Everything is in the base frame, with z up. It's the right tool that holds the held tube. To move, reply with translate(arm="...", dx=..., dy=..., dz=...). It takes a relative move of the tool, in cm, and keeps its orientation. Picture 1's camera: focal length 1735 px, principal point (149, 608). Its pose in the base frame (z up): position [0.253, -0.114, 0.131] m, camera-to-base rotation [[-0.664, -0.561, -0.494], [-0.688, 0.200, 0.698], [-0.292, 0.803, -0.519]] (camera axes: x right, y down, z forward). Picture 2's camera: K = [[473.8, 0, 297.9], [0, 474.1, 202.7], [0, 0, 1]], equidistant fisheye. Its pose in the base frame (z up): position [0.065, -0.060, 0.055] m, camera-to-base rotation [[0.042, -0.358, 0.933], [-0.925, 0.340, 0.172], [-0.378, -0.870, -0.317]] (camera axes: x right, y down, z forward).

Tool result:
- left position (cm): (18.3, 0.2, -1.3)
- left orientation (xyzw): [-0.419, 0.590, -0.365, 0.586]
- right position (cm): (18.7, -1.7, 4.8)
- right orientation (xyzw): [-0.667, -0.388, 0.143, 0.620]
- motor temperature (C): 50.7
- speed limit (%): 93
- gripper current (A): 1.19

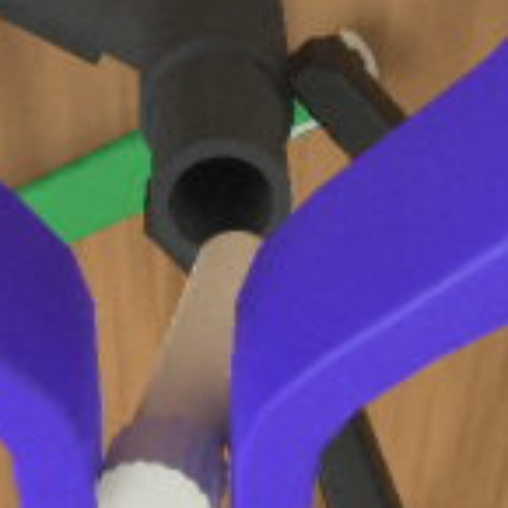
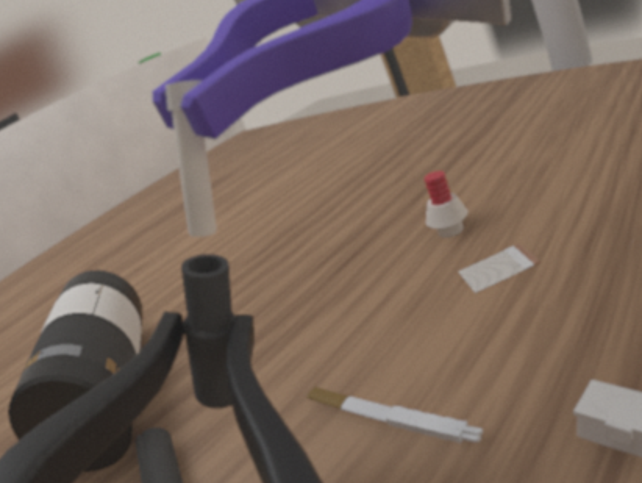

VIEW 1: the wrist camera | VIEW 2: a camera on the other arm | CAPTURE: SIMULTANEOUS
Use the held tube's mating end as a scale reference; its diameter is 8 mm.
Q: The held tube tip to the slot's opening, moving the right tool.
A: translate(arm="right", dx=0.1, dy=0.5, dz=-1.0)

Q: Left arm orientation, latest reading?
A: [-0.419, 0.590, -0.365, 0.586]

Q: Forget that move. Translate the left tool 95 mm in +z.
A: translate(arm="left", dx=0.0, dy=0.0, dz=9.5)
